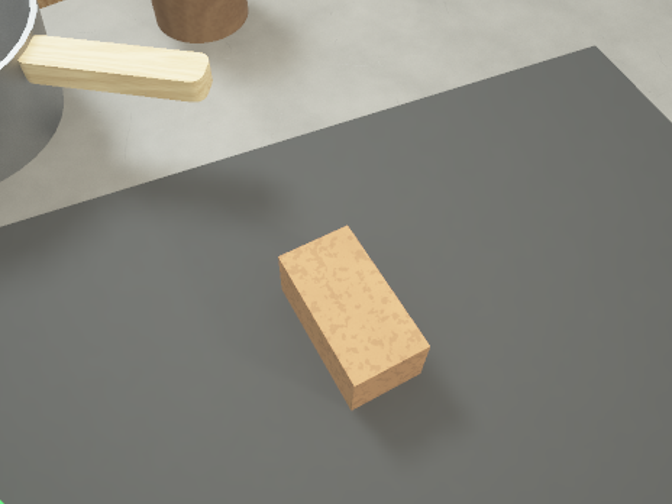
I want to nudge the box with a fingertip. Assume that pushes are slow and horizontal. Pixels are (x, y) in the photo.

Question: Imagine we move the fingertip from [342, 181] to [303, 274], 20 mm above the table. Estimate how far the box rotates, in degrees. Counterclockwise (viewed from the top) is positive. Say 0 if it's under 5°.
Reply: 20
